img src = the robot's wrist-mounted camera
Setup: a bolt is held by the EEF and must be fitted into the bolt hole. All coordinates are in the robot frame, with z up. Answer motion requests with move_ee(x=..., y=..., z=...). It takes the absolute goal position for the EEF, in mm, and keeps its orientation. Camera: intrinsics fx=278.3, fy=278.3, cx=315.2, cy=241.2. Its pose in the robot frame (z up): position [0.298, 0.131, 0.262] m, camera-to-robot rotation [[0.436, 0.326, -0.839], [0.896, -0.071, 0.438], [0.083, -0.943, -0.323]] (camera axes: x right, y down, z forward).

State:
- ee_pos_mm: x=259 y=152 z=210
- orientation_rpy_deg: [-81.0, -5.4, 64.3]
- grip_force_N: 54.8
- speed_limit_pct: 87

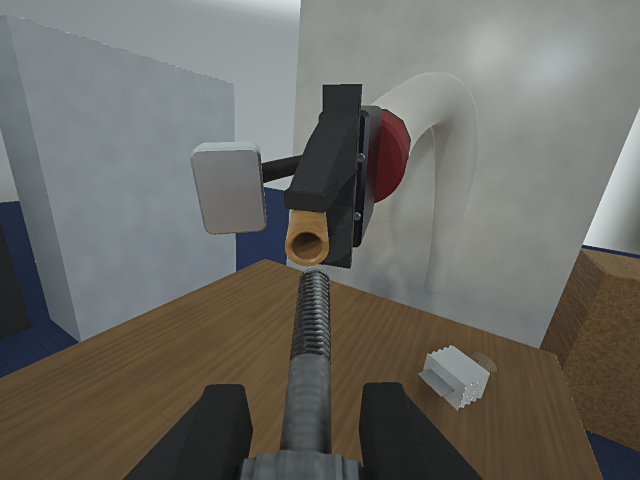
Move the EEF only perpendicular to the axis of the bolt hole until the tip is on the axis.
move_ee(x=258, y=149, z=214)
